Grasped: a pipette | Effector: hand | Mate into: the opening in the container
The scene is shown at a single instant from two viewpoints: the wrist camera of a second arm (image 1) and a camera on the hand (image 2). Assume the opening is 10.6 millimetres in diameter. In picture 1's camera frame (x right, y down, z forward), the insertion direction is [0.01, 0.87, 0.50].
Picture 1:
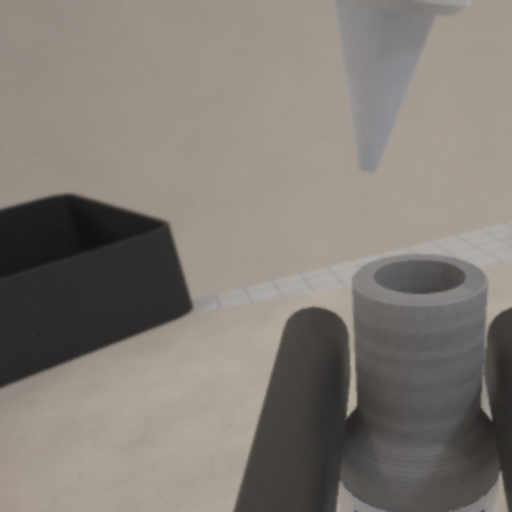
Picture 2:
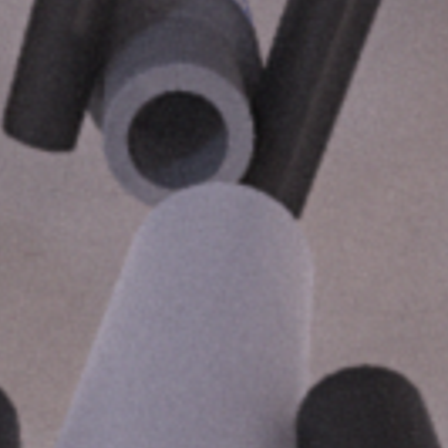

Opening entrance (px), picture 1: [419, 275]
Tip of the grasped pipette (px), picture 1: [367, 169]
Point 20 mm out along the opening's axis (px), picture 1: [421, 87]
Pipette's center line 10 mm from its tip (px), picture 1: [378, 70]
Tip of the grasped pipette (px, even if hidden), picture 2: [232, 213]
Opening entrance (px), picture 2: [178, 141]
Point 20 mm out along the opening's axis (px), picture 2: [185, 212]
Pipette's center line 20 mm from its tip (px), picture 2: [217, 285]
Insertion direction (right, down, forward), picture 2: [-0.02, -0.53, 0.85]
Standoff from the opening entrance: 11.6 mm
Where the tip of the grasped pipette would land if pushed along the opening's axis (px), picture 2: [225, 172]
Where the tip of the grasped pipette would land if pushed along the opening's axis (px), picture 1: [369, 270]
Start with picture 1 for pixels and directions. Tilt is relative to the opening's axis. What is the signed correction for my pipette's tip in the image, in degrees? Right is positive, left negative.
8°
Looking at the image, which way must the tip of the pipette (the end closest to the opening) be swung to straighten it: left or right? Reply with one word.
right
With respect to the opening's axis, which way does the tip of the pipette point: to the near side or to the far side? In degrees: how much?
1 degree to the far side
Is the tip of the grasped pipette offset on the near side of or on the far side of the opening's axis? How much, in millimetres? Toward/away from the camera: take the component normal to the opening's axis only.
1.8 mm to the far side
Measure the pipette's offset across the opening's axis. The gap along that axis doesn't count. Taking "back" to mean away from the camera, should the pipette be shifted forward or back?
forward
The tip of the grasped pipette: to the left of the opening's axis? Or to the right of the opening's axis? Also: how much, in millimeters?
5.7 mm left
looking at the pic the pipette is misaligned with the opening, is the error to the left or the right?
to the left
